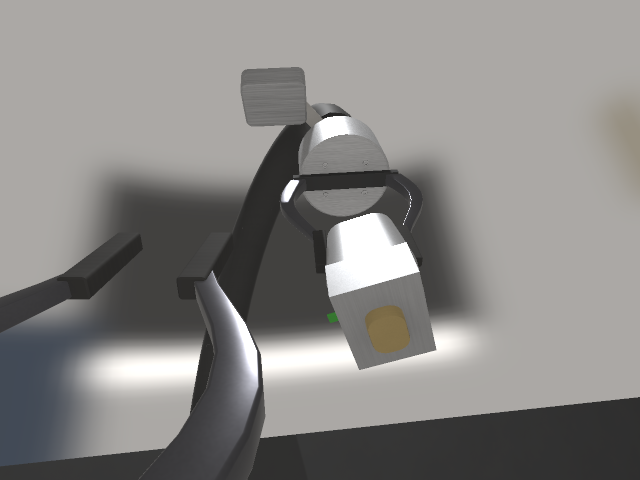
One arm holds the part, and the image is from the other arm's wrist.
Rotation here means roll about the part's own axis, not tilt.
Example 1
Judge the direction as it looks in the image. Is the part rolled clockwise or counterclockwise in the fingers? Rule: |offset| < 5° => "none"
counterclockwise

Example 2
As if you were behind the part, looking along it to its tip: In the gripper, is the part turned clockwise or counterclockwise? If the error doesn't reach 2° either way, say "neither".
clockwise

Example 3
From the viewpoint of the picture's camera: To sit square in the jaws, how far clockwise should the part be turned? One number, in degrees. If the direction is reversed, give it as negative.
15.9
